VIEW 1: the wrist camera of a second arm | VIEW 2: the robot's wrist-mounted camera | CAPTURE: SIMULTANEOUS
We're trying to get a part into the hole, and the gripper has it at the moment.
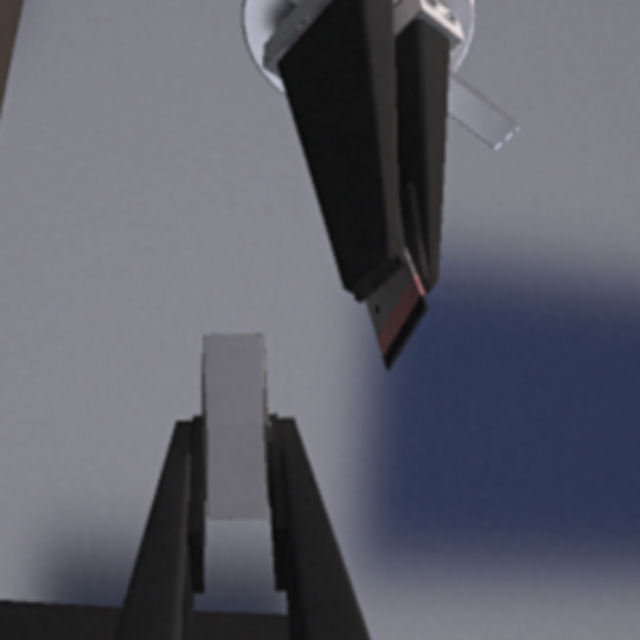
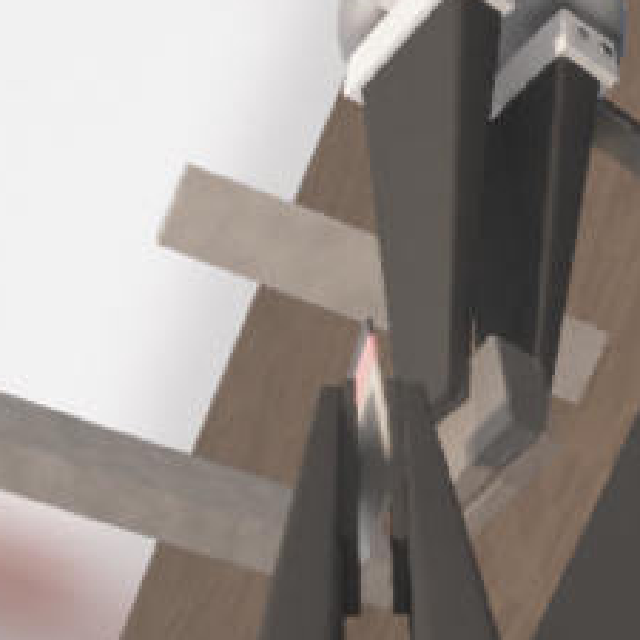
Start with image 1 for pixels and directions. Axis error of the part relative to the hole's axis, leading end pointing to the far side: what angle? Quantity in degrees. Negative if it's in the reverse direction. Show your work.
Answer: Leading end at (407,339)
10 mm back along its center line: (396,308)
If it were straight, that would be at (400,306)
The difference has a component of 0.6 px to the far side
At about 3.54 px/mm, that's 0.6 / 3.54 = 0.2 mm
Its tail end leans asin(0.2 / 10) = 1° that way, so its leading end points to the near side
Final answer: -1
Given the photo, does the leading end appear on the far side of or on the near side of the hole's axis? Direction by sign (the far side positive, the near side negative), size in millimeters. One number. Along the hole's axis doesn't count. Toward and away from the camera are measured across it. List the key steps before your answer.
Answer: Image 1: leading end at (407,339), hole at (234,384)
Image 2: leading end at (355,360), hole at (485,487)
Let g be the gap along the axis, d the offset away from image 1's camera, and s the offset to the right in image 1
s ≈ 36.1 mm
In image 1 it looks 8.2 mm out along the axis: 0.72 g - 0.69 d + 0.09 s = 8.2
In image 2 it looks -23.1 mm out along the axis: 0.7 g + 0.43 d - 0.57 s = -23.1
Solving: g = 0.5 mm, d = -6.7 mm
Final answer: -6.7
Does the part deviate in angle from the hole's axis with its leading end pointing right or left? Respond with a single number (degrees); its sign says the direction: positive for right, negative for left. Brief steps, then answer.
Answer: Leading end at (407,339)
10 mm back along its center line: (396,308)
If it were straight, that would be at (400,306)
The difference has a component of 4.2 px left
At about 4.75 px/mm, that's 4.2 / 4.75 = 0.9 mm
Its tail end leans asin(0.9 / 10) = 5° that way, so its leading end points right
Final answer: 5
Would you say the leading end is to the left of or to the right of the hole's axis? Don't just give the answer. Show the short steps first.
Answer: Leading end at (407,339), hole at (234,384)
Gap along the axis ≈ 0.7 mm
Pushed straight in, it lands at (408,342)
Its miss has a component of 177.7 px right
Scale that way ≈ 4.92 px/mm
Offset = 177.7 / 4.92 = 36.1 mm
Final answer: right
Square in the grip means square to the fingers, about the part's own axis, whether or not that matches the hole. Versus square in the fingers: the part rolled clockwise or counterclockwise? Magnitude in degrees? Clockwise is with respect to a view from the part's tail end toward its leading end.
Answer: 15° clockwise
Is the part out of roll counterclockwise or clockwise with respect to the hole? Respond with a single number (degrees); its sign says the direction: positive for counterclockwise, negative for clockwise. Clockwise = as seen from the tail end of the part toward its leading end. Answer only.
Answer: 21
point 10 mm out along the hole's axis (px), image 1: (233,350)
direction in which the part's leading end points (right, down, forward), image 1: [0.12, 0.73, -0.67]
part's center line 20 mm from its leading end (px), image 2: (368,451)
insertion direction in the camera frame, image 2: [-0.06, -0.65, 0.76]
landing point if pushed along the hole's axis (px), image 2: (355,357)
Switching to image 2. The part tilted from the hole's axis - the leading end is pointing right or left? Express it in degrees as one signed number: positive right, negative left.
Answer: -3
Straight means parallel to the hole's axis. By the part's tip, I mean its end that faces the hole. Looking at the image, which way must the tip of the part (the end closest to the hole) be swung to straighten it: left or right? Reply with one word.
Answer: right
